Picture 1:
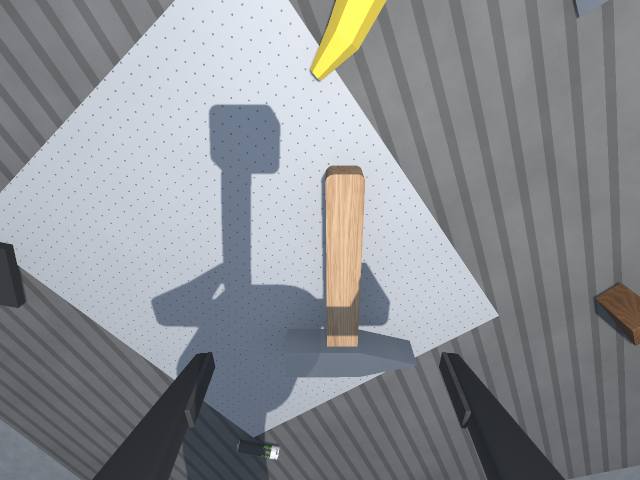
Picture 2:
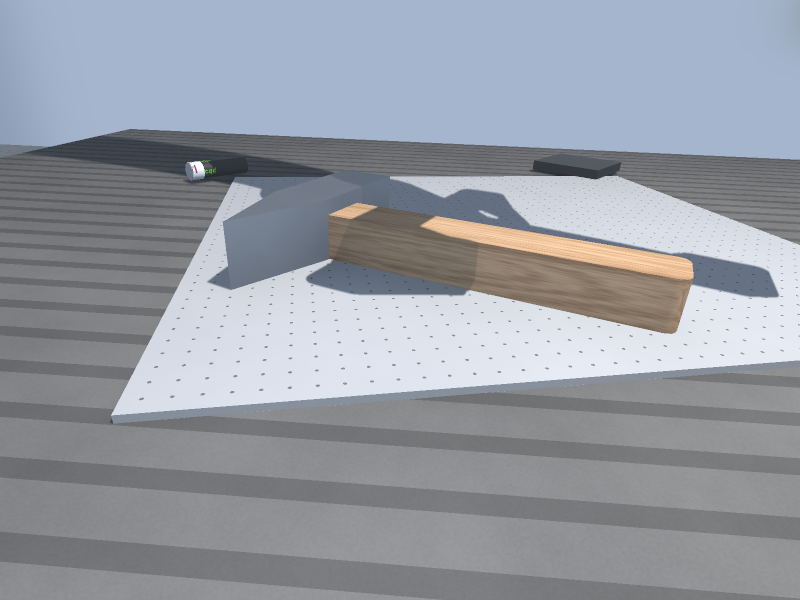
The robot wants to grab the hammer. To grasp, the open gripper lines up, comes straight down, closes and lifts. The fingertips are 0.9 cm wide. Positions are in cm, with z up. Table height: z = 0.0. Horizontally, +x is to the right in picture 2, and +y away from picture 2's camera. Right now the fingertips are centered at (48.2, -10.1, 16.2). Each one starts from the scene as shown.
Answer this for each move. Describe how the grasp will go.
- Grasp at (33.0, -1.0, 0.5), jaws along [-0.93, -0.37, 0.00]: It slips out as the fingers close.
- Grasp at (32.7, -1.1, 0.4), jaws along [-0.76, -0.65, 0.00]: A finger catches its edge, and pushes it aside.
